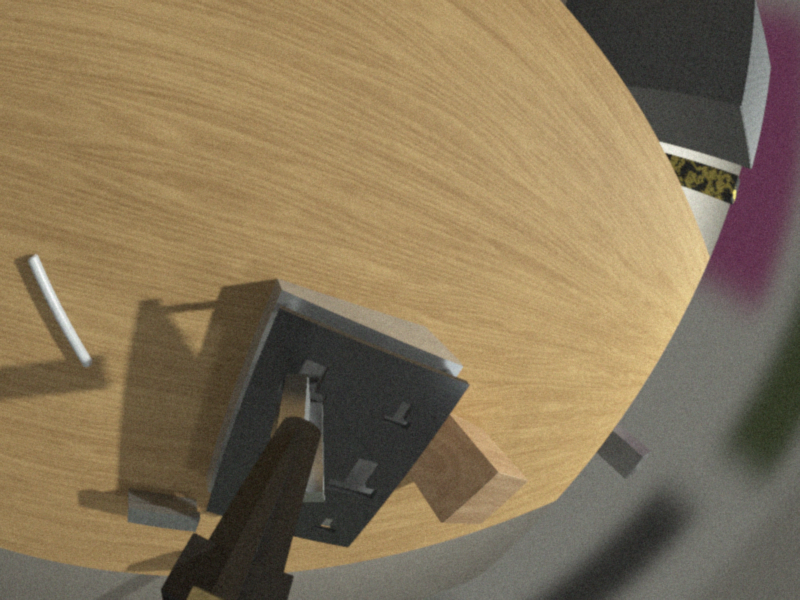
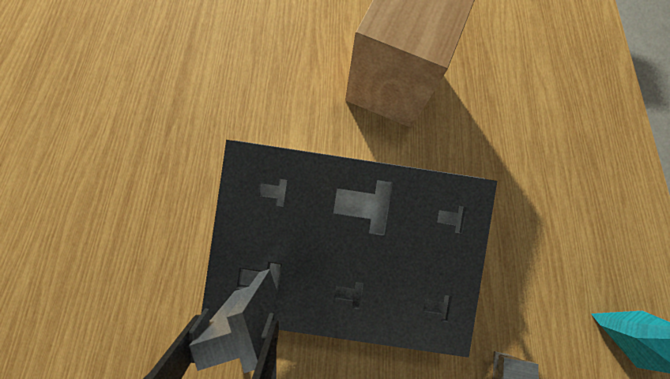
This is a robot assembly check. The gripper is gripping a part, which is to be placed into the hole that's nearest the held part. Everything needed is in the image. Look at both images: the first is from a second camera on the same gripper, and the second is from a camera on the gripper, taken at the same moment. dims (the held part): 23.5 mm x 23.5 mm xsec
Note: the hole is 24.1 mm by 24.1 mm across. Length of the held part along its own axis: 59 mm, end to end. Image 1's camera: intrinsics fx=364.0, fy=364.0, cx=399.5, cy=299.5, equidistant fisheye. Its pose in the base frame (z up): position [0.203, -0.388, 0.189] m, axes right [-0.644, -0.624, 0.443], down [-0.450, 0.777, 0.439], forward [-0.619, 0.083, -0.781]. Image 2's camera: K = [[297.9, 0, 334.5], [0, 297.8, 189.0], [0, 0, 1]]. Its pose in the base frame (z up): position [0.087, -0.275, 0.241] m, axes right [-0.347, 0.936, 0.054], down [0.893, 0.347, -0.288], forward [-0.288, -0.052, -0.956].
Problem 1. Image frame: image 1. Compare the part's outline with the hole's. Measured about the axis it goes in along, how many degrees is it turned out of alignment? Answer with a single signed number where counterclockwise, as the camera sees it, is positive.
+25 degrees
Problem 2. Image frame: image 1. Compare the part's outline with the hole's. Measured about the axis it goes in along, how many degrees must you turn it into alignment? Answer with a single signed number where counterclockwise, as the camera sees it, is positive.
-25 degrees
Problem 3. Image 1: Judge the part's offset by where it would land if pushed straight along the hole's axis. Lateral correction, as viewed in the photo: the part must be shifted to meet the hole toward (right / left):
Right
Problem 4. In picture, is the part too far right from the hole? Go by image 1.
No
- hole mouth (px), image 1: (308, 382)
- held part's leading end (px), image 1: (298, 393)
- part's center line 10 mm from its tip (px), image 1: (297, 405)
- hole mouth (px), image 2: (258, 281)
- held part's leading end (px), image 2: (256, 293)
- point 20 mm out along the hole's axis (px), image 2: (249, 292)
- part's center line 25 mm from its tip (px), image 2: (245, 312)
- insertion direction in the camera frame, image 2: [-0.01, -0.02, 1.00]
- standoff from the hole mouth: 10.3 mm
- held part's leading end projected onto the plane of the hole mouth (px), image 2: (260, 287)
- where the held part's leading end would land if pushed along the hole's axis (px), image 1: (299, 382)
